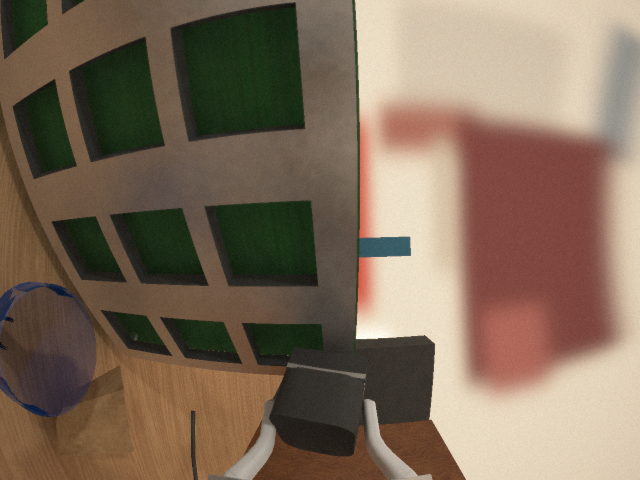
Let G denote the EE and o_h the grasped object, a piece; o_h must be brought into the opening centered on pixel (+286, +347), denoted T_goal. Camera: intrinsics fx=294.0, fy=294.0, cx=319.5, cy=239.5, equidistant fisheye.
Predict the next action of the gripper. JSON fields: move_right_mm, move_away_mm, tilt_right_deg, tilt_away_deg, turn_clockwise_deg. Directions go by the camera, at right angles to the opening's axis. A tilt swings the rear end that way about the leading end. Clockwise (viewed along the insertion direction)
{"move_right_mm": -21.3, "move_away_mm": -10.0, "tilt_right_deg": 11, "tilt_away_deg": -1, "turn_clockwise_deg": 1}
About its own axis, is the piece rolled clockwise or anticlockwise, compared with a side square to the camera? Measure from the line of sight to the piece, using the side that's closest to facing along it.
Anticlockwise
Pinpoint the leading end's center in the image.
[332, 369]
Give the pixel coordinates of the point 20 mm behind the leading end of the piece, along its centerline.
[322, 408]
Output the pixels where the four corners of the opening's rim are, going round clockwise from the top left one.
[241, 322], [321, 324], [325, 367], [258, 365]
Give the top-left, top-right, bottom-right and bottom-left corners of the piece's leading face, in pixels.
[296, 346], [366, 356], [363, 388], [304, 380]
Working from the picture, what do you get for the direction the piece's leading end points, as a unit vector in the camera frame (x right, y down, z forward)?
[0.23, -0.56, 0.80]
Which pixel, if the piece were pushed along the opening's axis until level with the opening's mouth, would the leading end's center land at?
[332, 362]
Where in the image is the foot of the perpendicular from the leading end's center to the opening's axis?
[285, 354]
